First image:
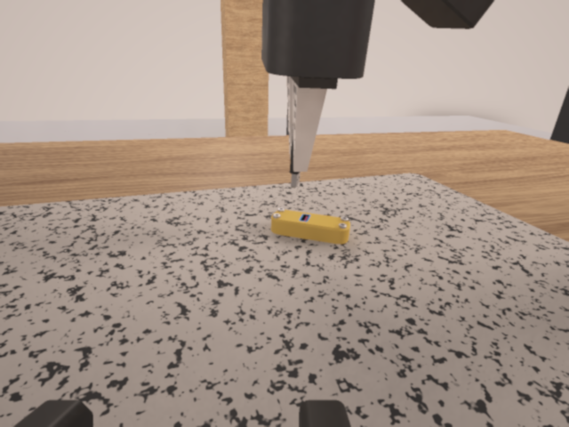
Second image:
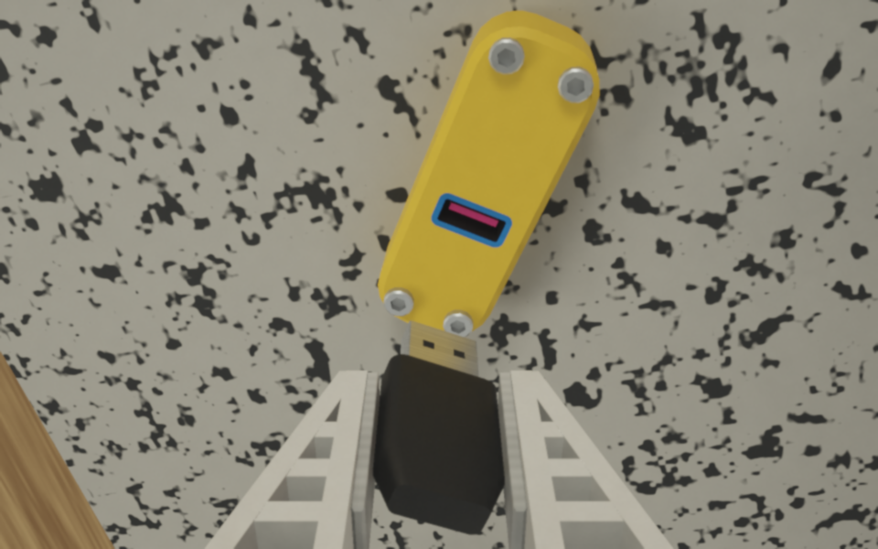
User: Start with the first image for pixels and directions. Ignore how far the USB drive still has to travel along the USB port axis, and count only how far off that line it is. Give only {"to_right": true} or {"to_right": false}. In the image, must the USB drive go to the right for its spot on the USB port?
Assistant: {"to_right": true}

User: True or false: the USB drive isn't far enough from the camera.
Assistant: False

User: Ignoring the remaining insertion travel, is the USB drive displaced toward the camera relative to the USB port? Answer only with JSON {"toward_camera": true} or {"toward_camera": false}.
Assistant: {"toward_camera": false}

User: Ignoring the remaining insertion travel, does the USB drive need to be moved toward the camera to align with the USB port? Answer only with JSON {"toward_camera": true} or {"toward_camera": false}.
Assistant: {"toward_camera": true}

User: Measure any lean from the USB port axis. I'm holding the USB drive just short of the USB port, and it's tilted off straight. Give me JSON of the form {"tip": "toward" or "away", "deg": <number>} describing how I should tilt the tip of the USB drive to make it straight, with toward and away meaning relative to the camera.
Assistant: {"tip": "toward", "deg": 5}

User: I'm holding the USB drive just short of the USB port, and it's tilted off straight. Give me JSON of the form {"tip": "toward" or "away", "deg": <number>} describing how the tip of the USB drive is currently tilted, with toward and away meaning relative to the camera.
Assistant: {"tip": "away", "deg": 5}

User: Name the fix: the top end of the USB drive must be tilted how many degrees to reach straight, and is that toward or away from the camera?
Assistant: 5 degrees away from the camera

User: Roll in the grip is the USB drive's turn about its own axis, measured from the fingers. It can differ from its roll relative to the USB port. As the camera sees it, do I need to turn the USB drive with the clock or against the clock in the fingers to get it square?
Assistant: against

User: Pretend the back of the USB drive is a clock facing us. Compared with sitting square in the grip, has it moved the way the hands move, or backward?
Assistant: It has moved the way the hands move, 21°.

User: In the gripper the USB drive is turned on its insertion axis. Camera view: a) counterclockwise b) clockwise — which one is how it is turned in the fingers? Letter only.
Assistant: b
